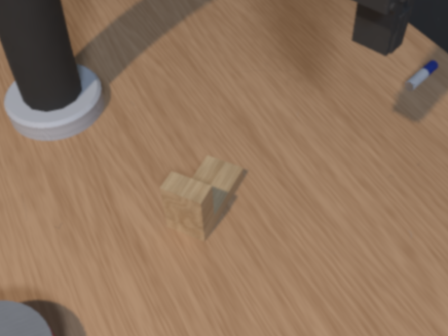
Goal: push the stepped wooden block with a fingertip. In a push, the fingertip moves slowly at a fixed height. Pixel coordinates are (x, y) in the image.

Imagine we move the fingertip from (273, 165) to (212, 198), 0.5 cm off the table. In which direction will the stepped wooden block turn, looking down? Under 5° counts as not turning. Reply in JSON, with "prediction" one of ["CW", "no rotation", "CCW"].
{"prediction": "CCW"}
